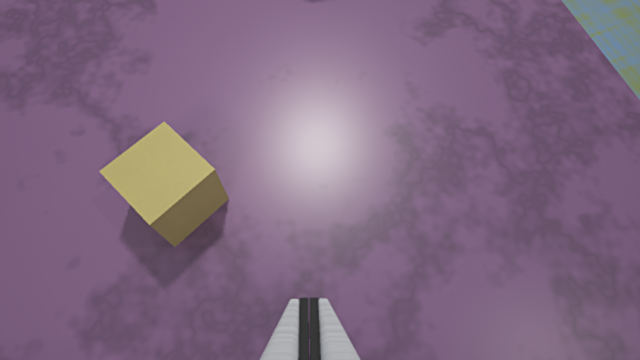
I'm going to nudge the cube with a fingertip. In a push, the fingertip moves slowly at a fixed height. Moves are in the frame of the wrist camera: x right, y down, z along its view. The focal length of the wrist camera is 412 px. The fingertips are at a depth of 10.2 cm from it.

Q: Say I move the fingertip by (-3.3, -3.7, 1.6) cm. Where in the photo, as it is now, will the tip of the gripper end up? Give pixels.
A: (193, 176)

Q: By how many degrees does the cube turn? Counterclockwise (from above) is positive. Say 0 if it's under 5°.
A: 33

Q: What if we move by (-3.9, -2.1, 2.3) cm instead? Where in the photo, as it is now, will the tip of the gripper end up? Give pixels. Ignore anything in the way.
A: (182, 227)
